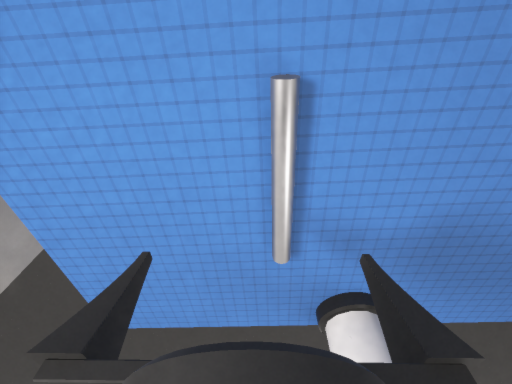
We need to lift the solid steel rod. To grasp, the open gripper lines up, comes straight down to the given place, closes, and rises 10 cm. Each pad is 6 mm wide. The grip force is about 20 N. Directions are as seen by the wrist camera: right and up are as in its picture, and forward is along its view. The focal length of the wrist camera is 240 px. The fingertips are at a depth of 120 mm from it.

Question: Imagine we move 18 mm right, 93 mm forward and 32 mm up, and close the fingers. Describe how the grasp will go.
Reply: It's held firmly, and lifts cleanly.

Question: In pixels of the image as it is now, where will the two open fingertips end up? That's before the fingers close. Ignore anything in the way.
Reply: [216, 191] and [334, 192]

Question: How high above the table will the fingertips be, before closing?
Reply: 5 mm
